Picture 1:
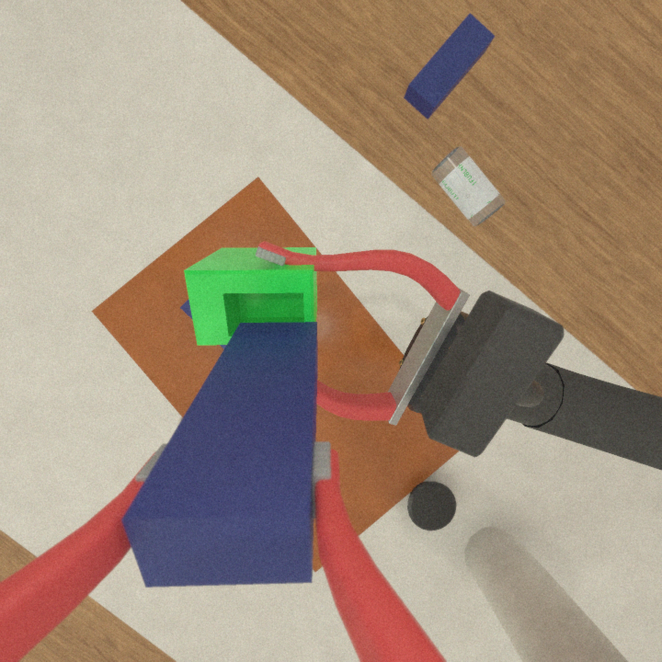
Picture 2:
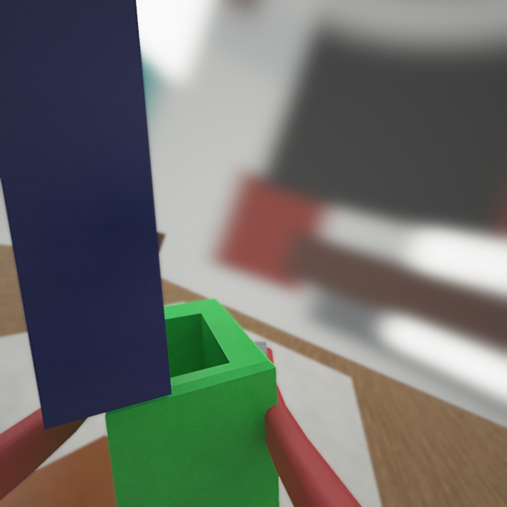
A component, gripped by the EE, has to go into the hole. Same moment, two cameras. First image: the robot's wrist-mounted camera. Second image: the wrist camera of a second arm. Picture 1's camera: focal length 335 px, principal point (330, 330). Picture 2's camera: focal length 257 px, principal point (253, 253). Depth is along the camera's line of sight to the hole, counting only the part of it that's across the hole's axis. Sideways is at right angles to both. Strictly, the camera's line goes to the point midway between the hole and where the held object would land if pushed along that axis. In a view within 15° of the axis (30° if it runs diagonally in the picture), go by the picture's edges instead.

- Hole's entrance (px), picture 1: (265, 315)
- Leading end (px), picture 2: (121, 361)
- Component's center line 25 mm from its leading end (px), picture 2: (111, 274)
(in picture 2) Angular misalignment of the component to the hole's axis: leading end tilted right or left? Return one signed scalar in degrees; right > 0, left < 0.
0
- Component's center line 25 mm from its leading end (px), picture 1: (273, 365)
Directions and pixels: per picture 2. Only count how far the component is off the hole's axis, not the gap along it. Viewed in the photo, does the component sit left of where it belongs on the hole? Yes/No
Yes
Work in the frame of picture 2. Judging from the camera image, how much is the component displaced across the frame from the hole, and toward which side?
15.8 mm toward the left
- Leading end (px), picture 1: (280, 342)
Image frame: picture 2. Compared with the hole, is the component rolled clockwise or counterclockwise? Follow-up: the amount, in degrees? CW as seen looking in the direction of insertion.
0 degrees
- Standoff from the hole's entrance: 0.3 mm
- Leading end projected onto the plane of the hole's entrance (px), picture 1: (280, 342)
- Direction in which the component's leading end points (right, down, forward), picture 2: [0.03, 0.99, 0.15]
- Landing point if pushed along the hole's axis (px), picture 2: (121, 362)
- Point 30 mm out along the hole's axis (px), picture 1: (253, 339)
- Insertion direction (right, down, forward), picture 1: [-0.02, -0.40, 0.92]
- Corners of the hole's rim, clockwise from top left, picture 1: (222, 293), (303, 292), (304, 335), (228, 336)
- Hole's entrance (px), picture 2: (176, 340)
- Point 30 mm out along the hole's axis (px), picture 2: (169, 249)
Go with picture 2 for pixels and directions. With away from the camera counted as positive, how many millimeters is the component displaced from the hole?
-6.4 mm
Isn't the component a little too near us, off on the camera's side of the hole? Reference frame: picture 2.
Yes
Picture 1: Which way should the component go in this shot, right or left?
It should go left.
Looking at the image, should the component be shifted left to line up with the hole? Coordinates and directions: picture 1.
Yes
